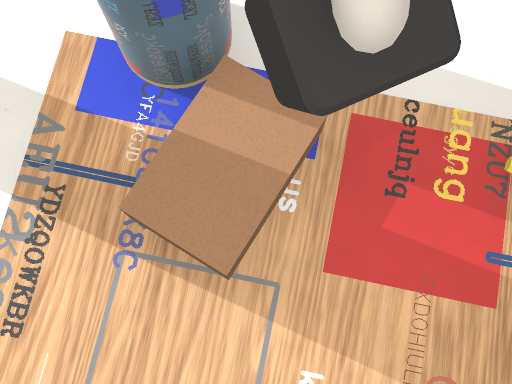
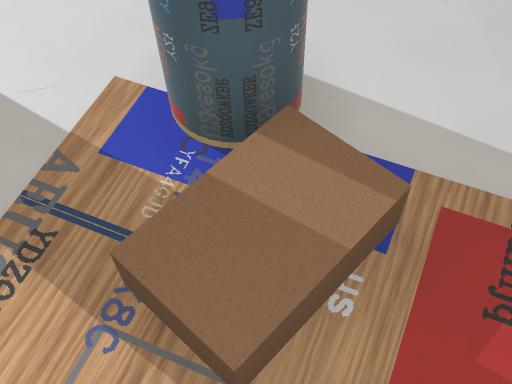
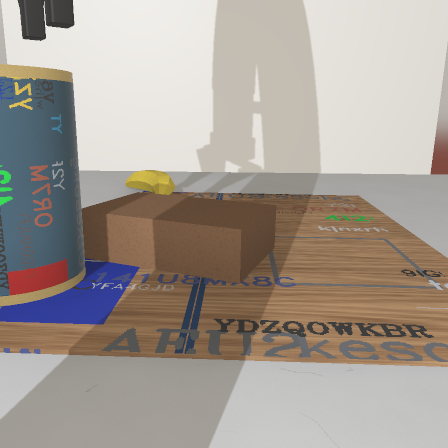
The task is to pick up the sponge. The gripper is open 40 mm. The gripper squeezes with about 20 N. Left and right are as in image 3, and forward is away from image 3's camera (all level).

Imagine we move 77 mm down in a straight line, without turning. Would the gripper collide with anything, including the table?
Yes
